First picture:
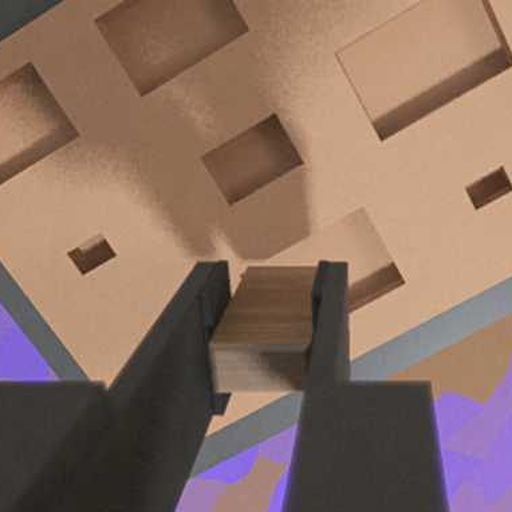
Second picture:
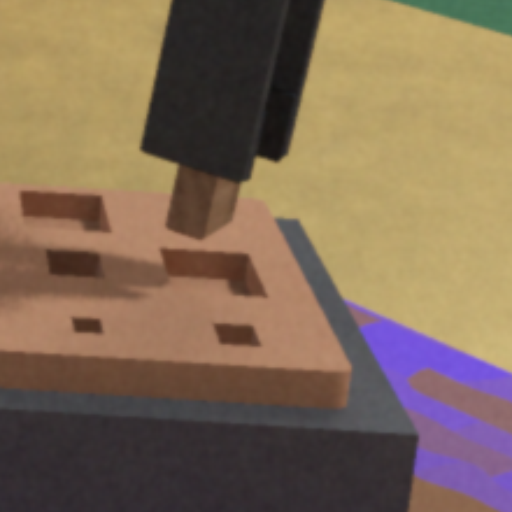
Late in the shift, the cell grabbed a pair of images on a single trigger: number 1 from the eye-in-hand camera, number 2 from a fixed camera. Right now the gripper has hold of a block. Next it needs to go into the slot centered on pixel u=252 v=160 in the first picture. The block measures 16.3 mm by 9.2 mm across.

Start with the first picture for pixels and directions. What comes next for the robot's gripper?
Tilt the block's rear end 7° toward the top of the picture, pivoting on its leading end. Turn it 29° counterclockwise, as seen from its rear end. Shift the block 8.0 mm left and 24.7 mm toward the top of the picture. Then guide it straight in.
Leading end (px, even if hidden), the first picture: x=288, y=284
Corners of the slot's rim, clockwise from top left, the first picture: x=199, y=157, x=275, y=112, x=304, y=163, x=229, y=206
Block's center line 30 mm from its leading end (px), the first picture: x=267, y=352
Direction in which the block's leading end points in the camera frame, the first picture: [0.00, -0.43, 0.90]
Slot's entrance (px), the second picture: x=74, y=263
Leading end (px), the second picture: x=198, y=227
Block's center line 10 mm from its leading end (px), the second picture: x=207, y=184
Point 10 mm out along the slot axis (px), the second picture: x=78, y=219
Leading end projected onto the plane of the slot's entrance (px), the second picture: x=192, y=277
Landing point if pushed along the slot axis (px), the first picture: x=293, y=271
